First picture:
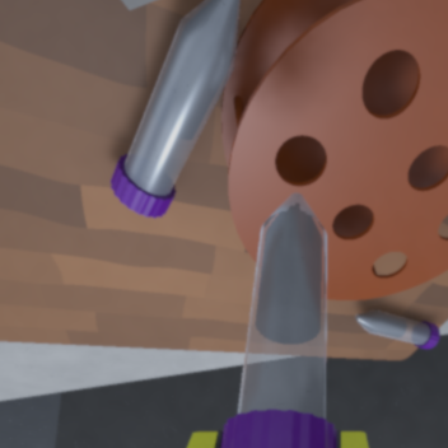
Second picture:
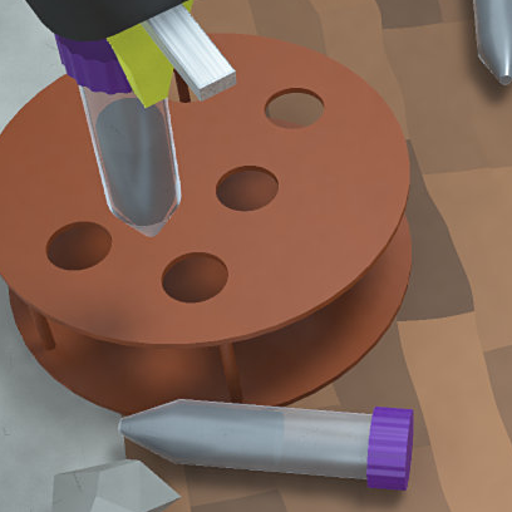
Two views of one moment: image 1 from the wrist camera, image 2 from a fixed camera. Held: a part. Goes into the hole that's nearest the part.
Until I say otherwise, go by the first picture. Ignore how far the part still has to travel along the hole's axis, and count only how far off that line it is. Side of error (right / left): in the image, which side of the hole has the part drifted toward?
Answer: Left
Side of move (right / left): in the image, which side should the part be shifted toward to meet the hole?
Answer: Right
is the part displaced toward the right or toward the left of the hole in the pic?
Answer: toward the left
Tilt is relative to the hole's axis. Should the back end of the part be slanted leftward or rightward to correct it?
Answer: It should be slanted rightward.
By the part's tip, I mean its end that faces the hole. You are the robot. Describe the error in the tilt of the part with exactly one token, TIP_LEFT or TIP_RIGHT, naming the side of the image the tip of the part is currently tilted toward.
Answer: TIP_RIGHT
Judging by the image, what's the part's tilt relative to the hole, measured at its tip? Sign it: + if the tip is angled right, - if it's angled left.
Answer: 11°
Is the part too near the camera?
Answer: Yes
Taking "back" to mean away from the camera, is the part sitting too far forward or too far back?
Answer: too far forward
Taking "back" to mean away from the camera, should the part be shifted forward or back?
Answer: back
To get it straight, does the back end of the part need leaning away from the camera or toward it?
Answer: Away from the camera
